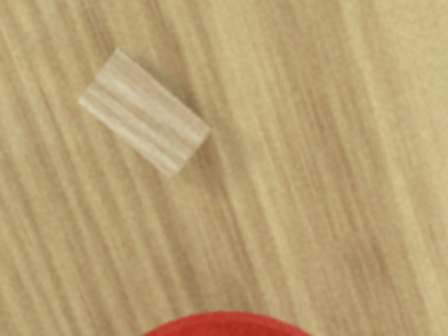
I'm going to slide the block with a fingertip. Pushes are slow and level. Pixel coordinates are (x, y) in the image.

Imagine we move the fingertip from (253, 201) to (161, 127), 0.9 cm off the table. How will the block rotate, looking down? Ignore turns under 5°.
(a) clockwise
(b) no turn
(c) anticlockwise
b
